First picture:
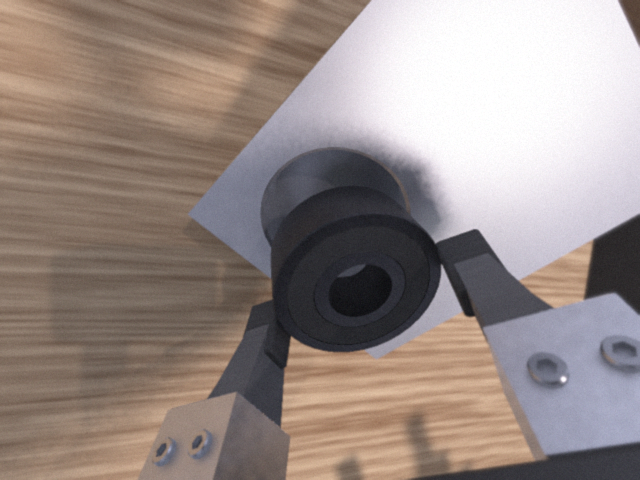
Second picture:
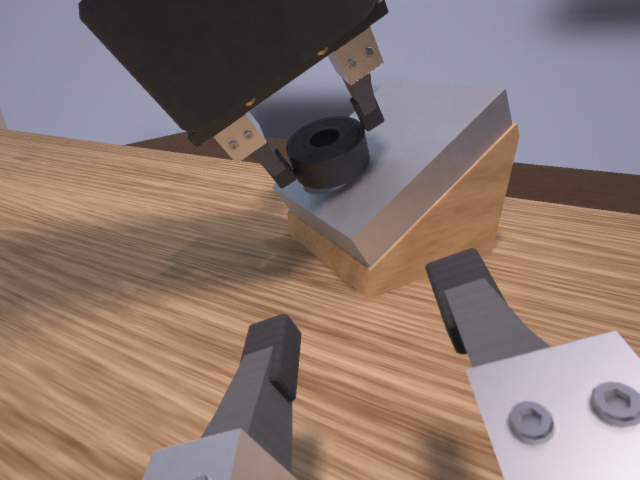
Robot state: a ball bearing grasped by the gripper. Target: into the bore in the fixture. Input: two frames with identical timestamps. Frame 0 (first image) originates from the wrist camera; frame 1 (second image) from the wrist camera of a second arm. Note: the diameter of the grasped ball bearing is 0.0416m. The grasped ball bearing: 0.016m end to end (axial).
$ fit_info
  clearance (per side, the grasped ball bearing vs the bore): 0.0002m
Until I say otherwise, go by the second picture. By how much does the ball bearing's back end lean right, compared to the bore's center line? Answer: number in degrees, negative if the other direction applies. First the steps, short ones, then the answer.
Leading end at [331, 164]
10 mm back along its center line: [327, 148]
If it were straight, that would be at [322, 149]
The difference has a component of 4.5 px right
At about 1.93 px/mm, that's 4.5 / 1.93 = 2.3 mm
Its back end leans asin(2.3 / 10) = 13° that way, so its leading end points left
So: 13

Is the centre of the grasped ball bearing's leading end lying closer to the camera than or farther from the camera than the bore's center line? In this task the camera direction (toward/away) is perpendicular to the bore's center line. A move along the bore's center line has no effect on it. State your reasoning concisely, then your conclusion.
The second picture: leading end at [331, 164], bore at [333, 166]
The first picture: leading end at [344, 255], bore at [334, 222]
Let g be the gap along the axis, d the offset away from the second picture's camera, and s the offset to the right in the second picture
s ≈ -0.1 mm
In the second picture it looks 1.8 mm out along the axis: 0.86 g + 0.51 d = 1.8
In the first picture it looks 9.2 mm out along the axis: 0.47 g - 0.77 d - 0.42 s = 9.2
Solving: g = 6.7 mm, d = -7.8 mm
So: Closer

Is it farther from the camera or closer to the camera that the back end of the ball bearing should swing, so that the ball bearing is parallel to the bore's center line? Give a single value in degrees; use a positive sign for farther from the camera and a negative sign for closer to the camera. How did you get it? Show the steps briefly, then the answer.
Leading end at [331, 164]
10 mm back along its center line: [327, 148]
If it were straight, that would be at [322, 149]
The difference has a component of 0.8 px closer to the camera
At about 0.9 px/mm, that's 0.8 / 0.9 = 0.9 mm
Its back end leans asin(0.9 / 10) = 5° that way, so its leading end points farther from the camera
So: 5
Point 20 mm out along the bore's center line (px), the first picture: [331, 261]
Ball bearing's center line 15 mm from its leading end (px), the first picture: [359, 288]
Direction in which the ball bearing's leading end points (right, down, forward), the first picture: [-0.19, -0.46, 0.87]
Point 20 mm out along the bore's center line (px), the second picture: [316, 139]
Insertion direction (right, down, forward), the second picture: [0.48, 0.62, 0.62]
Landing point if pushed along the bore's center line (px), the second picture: [337, 172]
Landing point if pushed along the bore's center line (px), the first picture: [344, 242]

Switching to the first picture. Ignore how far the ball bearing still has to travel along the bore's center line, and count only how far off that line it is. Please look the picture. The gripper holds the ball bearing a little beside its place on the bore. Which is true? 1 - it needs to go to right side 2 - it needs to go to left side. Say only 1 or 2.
2

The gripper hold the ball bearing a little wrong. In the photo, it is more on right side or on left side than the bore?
Right side
